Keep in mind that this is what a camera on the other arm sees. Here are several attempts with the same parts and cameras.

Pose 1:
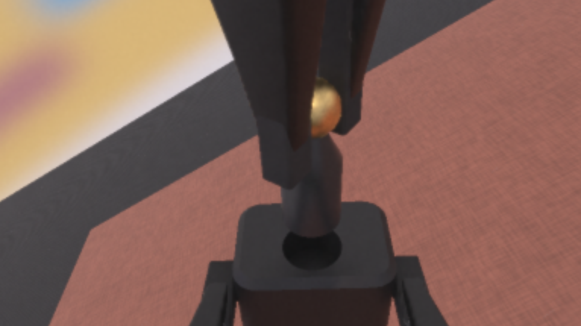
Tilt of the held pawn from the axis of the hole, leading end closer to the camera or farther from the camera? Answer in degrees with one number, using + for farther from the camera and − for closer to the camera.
0.0
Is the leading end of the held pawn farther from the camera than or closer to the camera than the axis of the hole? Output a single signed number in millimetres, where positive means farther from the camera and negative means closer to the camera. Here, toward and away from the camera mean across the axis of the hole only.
0.0
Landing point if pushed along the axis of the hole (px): [312, 246]
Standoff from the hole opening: 11.6 mm

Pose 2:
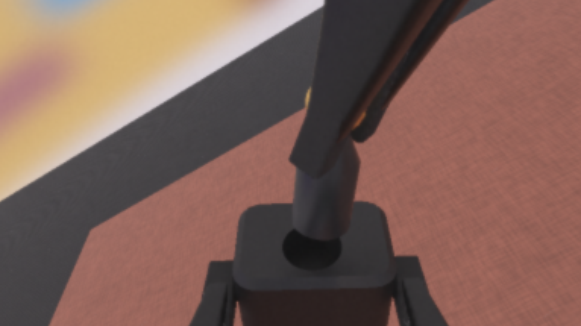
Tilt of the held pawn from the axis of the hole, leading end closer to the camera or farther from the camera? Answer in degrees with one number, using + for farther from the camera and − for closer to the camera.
-7.7
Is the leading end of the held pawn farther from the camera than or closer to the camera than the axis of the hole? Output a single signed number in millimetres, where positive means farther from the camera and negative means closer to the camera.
-1.5
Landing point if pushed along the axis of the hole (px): [320, 250]
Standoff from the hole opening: 11.2 mm

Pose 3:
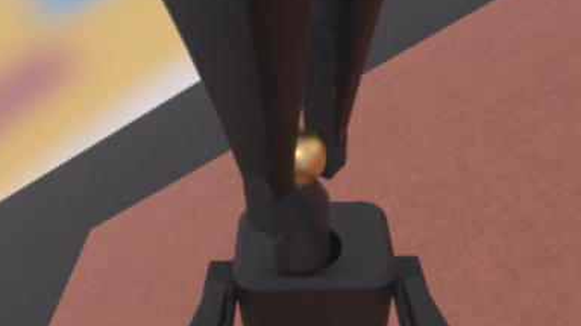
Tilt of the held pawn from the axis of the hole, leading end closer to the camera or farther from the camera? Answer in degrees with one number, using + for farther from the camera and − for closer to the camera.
3.1
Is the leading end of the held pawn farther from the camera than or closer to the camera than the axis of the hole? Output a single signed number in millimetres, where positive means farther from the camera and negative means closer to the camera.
-2.2
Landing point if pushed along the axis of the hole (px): [301, 252]
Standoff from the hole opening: 1.8 mm
